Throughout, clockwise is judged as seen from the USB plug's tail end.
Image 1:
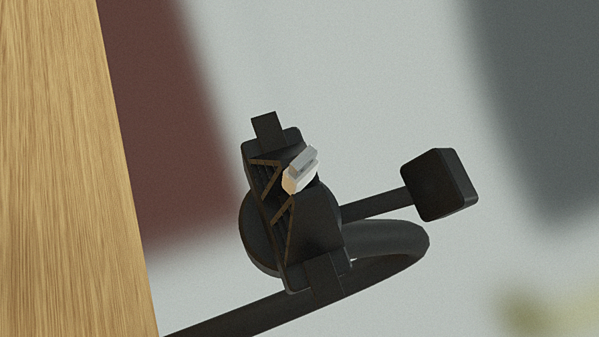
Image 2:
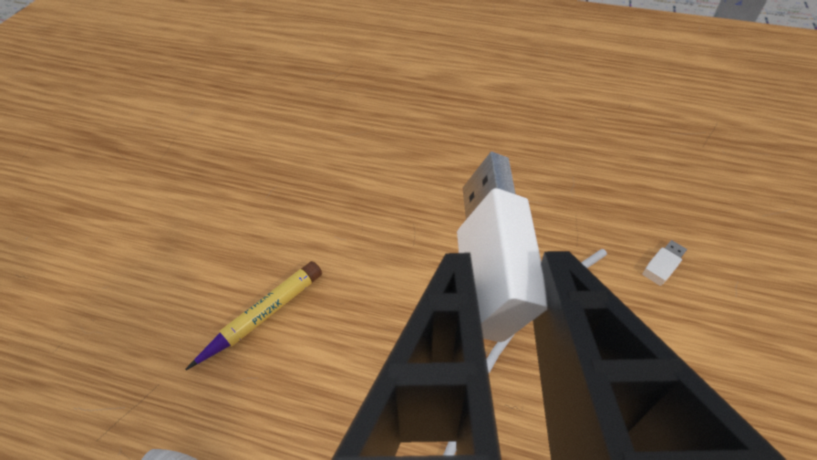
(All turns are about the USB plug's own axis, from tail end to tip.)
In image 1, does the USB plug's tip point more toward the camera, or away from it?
toward
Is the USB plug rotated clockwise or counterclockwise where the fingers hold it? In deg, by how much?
26° clockwise
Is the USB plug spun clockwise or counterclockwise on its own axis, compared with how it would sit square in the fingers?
clockwise
